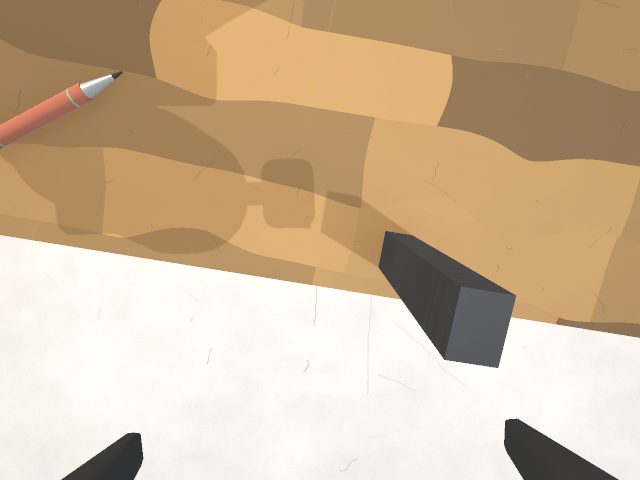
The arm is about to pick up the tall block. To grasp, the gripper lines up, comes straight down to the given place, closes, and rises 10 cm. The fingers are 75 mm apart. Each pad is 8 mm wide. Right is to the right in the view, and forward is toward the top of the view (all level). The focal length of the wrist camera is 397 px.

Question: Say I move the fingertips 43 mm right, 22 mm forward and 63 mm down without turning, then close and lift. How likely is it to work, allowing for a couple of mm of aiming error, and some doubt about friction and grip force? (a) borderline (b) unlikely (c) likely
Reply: c

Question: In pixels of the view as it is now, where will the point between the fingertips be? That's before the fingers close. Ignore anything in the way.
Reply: (442, 269)

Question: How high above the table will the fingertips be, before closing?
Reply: 92 mm

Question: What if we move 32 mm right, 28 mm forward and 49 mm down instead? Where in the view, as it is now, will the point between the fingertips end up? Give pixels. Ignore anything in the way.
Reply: (420, 260)

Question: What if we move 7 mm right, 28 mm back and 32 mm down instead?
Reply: (343, 456)
